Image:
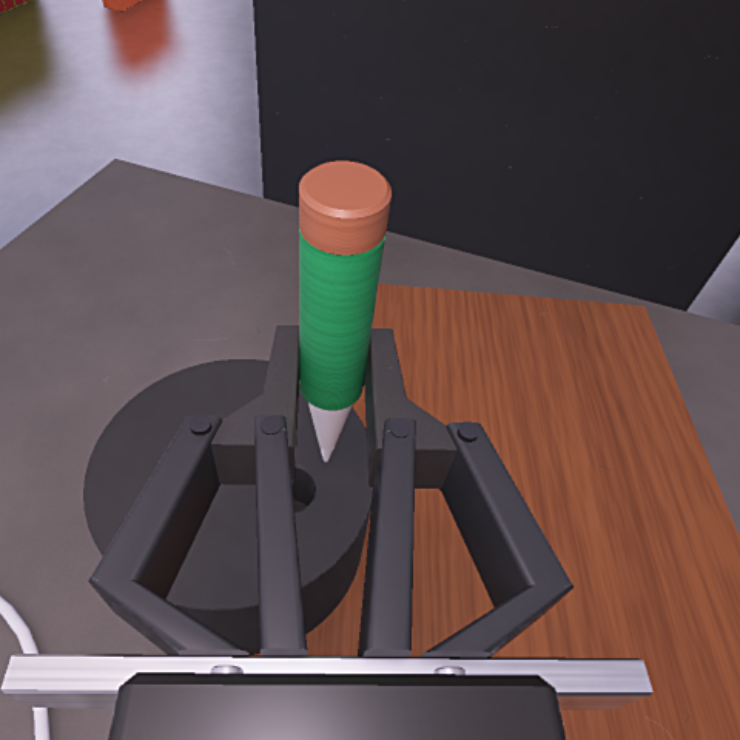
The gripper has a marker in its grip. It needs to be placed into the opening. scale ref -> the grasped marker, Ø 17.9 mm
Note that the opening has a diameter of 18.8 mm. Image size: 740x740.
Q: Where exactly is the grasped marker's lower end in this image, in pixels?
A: (326, 459)
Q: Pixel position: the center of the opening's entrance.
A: (289, 487)
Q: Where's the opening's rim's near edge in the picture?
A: (288, 511)
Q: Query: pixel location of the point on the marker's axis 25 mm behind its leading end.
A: (329, 418)
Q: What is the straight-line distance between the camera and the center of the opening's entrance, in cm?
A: 21.1 cm
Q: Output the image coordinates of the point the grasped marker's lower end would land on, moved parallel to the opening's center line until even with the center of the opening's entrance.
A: (324, 486)
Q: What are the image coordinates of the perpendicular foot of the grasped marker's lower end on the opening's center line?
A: (289, 459)
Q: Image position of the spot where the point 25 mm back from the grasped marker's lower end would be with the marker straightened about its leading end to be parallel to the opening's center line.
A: (329, 415)
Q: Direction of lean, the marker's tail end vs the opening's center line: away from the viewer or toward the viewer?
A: Toward
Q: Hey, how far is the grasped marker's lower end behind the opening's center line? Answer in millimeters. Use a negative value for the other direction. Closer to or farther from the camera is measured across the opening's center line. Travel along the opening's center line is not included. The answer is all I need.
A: 0
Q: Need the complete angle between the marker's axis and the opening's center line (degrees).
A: 3
